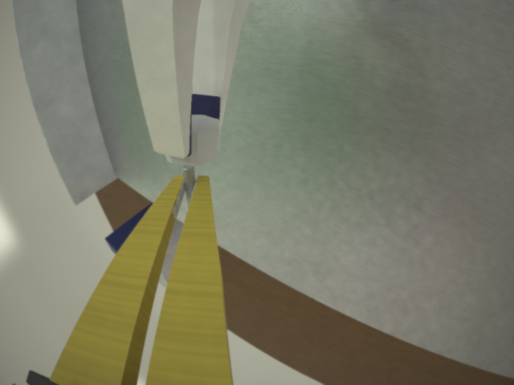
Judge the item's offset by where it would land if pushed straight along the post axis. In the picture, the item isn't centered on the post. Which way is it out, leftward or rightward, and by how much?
Rightward, 2.7 mm

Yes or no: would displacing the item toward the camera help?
No

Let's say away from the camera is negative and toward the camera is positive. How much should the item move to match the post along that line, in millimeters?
-8.5 mm

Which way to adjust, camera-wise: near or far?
Far.

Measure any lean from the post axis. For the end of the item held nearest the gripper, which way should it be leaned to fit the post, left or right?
left
